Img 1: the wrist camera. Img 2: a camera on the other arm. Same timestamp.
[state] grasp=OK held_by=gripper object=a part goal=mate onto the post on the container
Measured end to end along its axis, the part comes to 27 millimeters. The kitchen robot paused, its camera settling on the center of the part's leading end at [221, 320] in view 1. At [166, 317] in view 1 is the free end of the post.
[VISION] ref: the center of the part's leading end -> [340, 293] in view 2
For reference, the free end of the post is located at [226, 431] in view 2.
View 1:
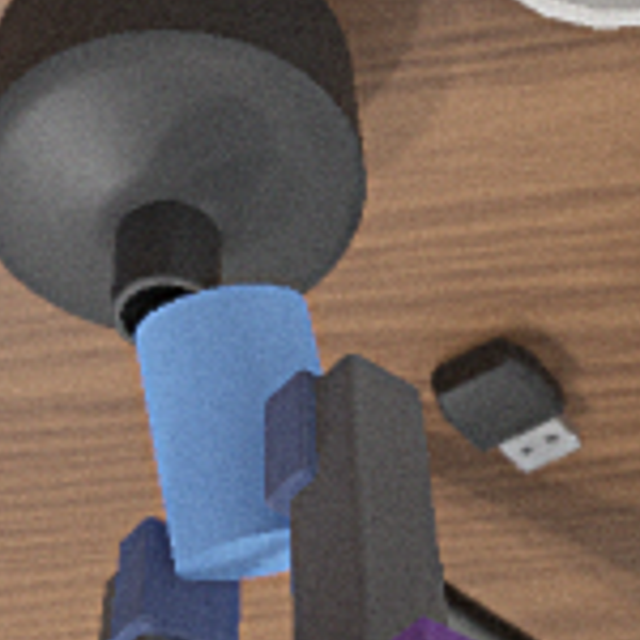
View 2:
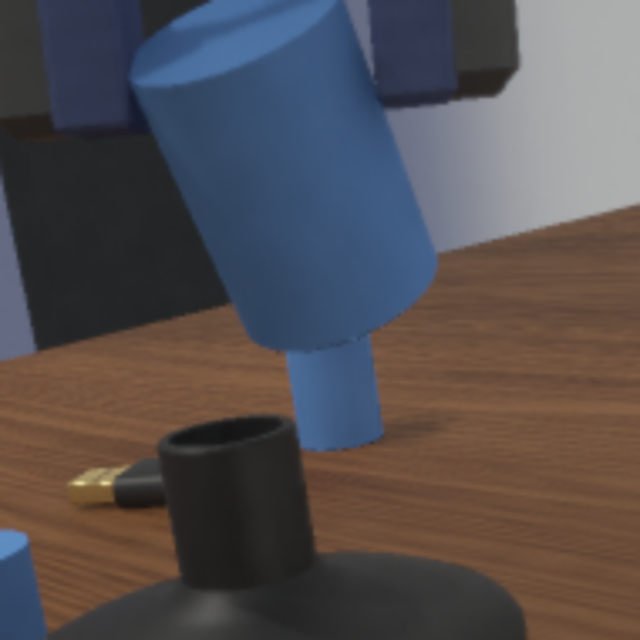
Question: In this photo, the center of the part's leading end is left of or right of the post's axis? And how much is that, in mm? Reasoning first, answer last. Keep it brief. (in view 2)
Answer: Leading end at [340, 293], post at [226, 431]
Gap along the axis ≈ 11.6 mm
Pushed straight on, it lands at [357, 411]
Its miss has a component of 133.4 px right
Scale that way ≈ 10.36 px/mm
Offset = 133.4 / 10.36 = 12.9 mm
Answer: right, 12.9 mm
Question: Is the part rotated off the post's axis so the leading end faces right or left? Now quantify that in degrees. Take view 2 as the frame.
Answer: right, 14°
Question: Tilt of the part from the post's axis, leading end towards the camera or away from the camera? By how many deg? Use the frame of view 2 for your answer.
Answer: away, 20°
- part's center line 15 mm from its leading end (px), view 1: [246, 447]
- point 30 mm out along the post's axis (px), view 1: [161, 515]
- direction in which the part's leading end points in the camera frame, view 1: [-0.19, -0.90, 0.38]
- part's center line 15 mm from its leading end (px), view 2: [282, 152]
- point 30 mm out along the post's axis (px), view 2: [171, 112]
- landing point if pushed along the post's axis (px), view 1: [219, 250]
